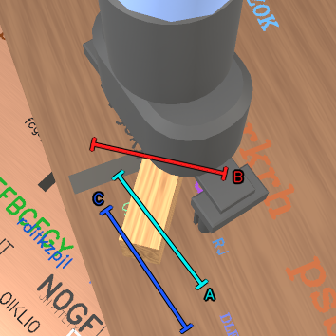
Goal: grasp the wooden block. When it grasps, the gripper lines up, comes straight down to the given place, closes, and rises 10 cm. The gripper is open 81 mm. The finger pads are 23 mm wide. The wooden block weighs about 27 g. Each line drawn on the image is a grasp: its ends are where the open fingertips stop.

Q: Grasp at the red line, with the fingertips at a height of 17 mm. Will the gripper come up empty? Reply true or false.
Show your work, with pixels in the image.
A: Open fingertips: (93, 144) and (224, 173)
Way in: clear.
The fingers overlap it by 17 mm from their tips.
Width at the pads: 22 mm
Once gripped, the pads press on it head-on.
Weight: about 27 g
Center of mass: (153, 205), 26 mm horizontally from the middle of where it's gripped
The pads can hold that.
Answer: false
